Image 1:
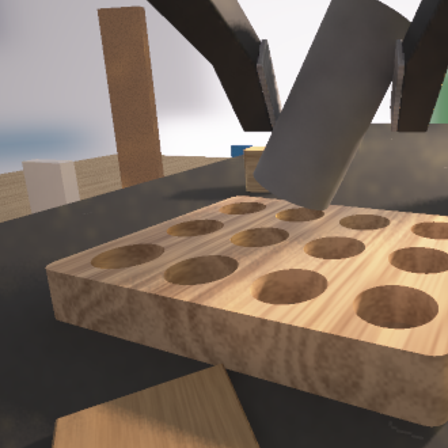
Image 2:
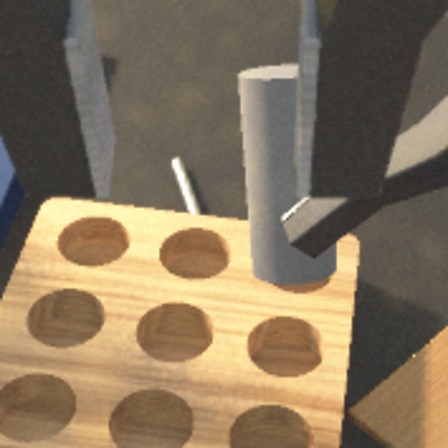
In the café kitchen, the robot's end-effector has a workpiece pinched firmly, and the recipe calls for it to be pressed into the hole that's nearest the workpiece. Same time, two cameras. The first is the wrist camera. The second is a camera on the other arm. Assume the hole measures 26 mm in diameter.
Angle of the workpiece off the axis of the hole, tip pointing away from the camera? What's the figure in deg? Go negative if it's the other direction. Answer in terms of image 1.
5.7

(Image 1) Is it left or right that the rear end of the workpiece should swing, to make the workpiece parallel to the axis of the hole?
Left

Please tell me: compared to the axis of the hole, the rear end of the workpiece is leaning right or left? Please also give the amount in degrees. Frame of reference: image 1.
26.4° right

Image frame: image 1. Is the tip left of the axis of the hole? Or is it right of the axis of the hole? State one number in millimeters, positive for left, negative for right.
-2.2

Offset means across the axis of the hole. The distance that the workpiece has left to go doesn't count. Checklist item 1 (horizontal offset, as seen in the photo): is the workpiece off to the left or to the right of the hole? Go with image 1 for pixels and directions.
Right
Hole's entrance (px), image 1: [289, 285]
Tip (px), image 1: [291, 189]
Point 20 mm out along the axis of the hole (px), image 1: [286, 228]
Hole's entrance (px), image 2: [286, 346]
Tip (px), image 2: [294, 269]
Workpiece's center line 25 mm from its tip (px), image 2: [290, 189]
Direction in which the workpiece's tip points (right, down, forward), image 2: [0.06, 0.92, 0.39]
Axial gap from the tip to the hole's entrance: 33.4 mm
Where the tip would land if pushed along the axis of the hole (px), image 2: [287, 339]
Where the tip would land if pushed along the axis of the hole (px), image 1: [296, 286]

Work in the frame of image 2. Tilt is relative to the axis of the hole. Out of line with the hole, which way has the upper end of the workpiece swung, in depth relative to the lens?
Away from the lens

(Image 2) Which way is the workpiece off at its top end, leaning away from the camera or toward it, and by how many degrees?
Away from the camera, 25.9°

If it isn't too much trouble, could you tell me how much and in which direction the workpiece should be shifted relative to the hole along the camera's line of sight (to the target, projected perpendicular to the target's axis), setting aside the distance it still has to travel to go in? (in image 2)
2.8 mm toward the camera
